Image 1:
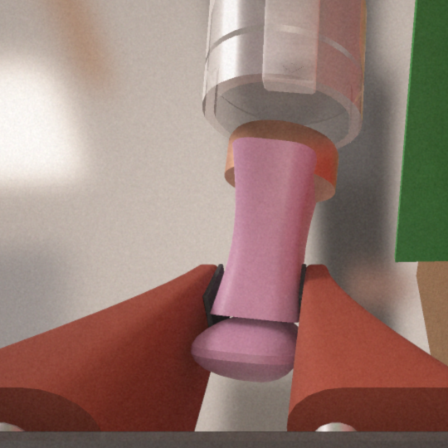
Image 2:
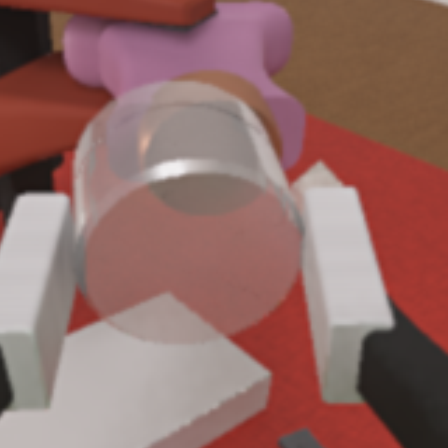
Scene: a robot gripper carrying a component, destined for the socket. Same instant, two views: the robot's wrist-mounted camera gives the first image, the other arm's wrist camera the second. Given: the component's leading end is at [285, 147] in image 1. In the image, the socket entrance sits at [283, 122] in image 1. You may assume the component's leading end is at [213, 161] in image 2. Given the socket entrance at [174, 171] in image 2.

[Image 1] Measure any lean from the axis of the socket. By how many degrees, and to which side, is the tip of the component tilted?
3° to the right
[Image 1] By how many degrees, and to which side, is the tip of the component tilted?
3° to the right
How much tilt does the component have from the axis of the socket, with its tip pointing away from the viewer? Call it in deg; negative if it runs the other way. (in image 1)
0
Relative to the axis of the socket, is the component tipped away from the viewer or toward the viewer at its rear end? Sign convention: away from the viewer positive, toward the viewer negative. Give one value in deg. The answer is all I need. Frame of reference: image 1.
0
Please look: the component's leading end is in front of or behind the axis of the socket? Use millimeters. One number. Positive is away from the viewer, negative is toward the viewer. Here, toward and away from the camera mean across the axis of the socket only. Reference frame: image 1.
8.0
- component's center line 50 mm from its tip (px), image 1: [263, 334]
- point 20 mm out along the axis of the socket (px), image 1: [279, 202]
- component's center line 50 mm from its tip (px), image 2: [181, 49]
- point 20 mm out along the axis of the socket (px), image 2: [164, 123]
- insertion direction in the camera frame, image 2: [0.16, 0.57, -0.80]
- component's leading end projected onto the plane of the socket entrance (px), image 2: [215, 168]
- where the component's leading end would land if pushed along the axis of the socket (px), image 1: [285, 137]
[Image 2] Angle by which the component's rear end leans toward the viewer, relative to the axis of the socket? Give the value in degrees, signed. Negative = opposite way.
3
